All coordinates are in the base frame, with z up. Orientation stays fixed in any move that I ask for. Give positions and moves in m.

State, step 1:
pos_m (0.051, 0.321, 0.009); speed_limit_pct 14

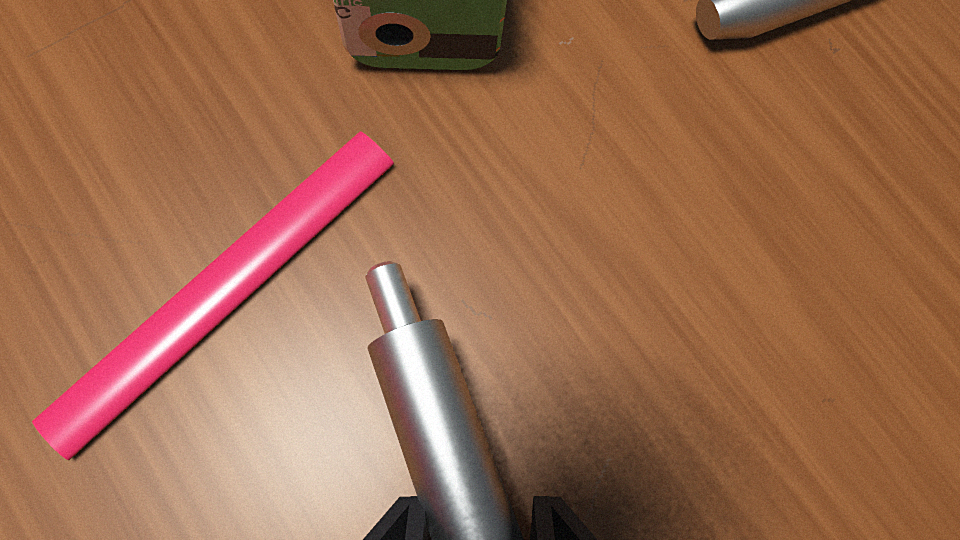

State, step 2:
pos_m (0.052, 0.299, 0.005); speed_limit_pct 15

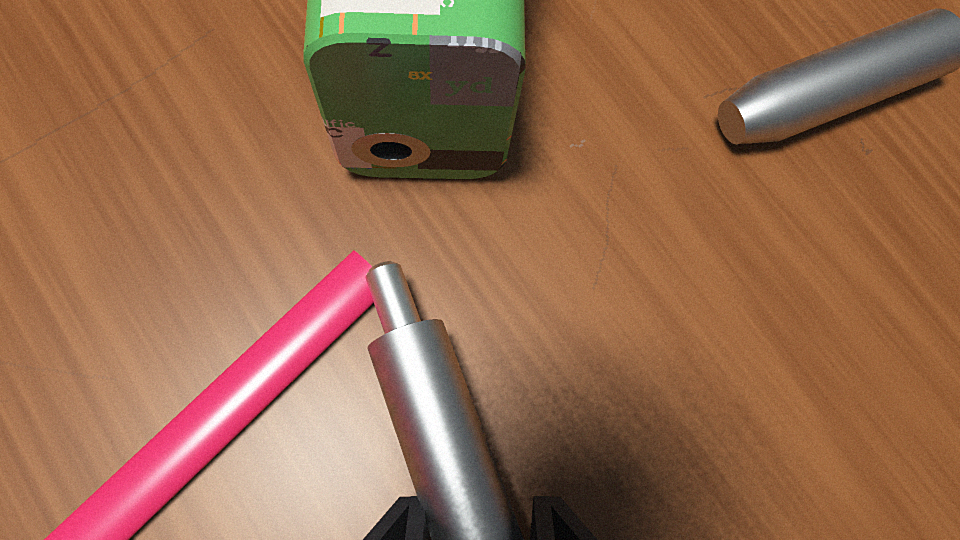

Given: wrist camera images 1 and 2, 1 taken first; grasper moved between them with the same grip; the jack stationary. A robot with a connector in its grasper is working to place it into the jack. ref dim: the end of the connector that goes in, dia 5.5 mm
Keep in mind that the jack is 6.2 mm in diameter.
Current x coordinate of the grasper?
0.052

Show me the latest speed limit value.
15%
